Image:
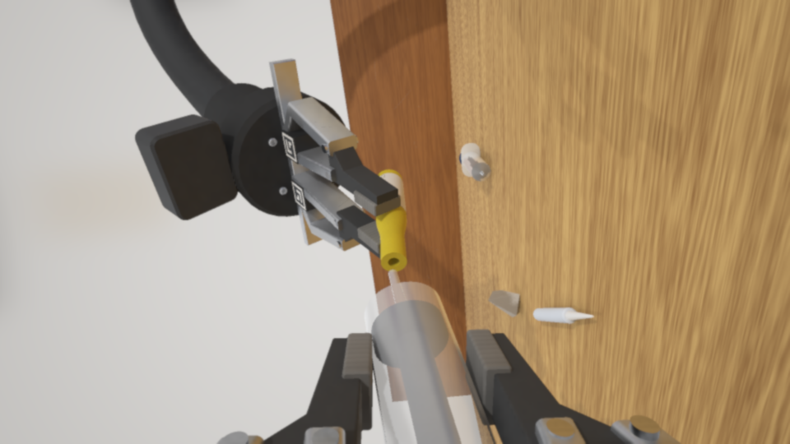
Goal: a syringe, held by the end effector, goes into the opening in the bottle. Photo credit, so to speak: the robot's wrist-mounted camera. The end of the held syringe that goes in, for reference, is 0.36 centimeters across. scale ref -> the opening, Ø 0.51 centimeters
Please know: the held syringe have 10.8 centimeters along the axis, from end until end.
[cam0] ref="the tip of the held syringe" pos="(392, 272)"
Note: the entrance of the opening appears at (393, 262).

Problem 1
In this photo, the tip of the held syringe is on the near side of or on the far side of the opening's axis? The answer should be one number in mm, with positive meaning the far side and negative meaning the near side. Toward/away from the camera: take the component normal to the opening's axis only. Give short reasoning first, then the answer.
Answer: Tip at (392, 272), opening at (393, 262)
Gap along the axis ≈ 28.7 mm
Pushed straight in, it lands at (389, 222)
Its miss has a component of 39.7 px to the near side
Scale that way ≈ 1.84 px/mm
Offset = 39.7 / 1.84 = 21.6 mm
=> -21.6

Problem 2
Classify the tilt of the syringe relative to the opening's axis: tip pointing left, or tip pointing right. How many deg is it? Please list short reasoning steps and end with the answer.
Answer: Tip at (392, 272)
50 mm back along its center line: (429, 406)
If it were straight, that would be at (400, 416)
The difference has a component of 29.1 px right
At about 4.13 px/mm, that's 29.1 / 4.13 = 7.0 mm
Its rear end leans asin(7.0 / 50) = 8° that way, so its tip points left
=> 8° left

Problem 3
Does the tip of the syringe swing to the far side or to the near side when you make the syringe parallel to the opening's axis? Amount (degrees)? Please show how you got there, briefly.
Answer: If it were straight, the syringe would be seen about 44° from end-on
It's seen about 42° from end-on
Its rear end leans 44 - 42 = 2° to the near side, so its tip points to the far side
=> 2° to the near side
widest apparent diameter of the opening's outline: 12 px
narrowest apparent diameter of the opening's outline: 9 px
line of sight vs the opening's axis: 43°
